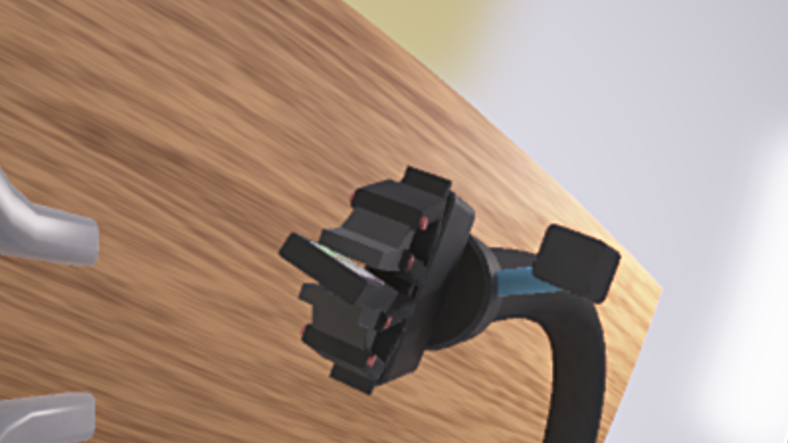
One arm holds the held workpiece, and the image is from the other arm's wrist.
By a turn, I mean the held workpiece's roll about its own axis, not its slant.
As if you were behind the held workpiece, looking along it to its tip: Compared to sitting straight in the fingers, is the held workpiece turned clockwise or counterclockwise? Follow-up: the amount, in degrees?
counterclockwise, 12°
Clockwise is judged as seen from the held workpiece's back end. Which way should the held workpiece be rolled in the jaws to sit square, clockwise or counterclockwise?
clockwise
